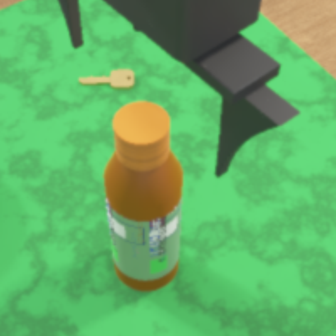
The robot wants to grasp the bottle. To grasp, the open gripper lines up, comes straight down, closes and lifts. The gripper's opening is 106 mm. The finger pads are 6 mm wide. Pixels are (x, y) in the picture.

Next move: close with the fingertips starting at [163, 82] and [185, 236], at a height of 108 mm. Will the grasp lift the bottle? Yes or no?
No
